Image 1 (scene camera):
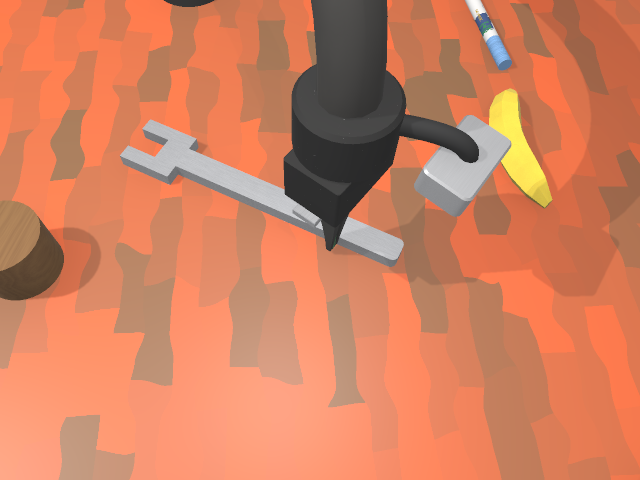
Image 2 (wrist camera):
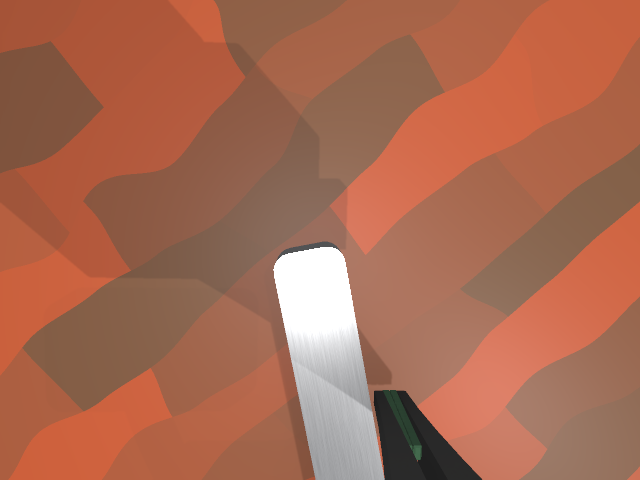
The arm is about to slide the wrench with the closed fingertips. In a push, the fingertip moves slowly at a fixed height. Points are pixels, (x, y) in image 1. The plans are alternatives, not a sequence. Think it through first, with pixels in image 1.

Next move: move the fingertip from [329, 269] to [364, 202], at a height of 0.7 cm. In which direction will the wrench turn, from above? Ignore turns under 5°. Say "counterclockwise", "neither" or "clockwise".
Center of mass: [249, 190]
Looking along the push, its line passes 10.5 cm right of the center of mass.
Pushing on the right turns it counterclockwise.
Answer: counterclockwise

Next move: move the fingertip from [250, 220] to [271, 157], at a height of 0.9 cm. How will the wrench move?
Center of mass: [249, 190]
Looking along the push, its line passes 1.1 cm right of the center of mass.
Pushing on the right turns it counterclockwise.
Answer: It slides, and turns counterclockwise by about 25° (seen from above).

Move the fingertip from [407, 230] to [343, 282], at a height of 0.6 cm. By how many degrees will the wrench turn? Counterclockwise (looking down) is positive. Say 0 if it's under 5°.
Center of mass: [249, 190]
Looking along the push, its line passes 13.1 cm left of the center of mass.
Pushing on the left turns it clockwise.
Answer: -19

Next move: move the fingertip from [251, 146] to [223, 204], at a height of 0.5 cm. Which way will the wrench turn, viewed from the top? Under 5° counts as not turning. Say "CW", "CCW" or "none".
Center of mass: [249, 190]
Looking along the push, its line passes 1.9 cm right of the center of mass.
Pushing on the right turns it counterclockwise.
Answer: CCW

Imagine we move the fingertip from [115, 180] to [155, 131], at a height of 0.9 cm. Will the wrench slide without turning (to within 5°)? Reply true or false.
Center of mass: [249, 190]
Looking along the push, its line passes 11.9 cm left of the center of mass.
Pushing on the left turns it clockwise.
Answer: false
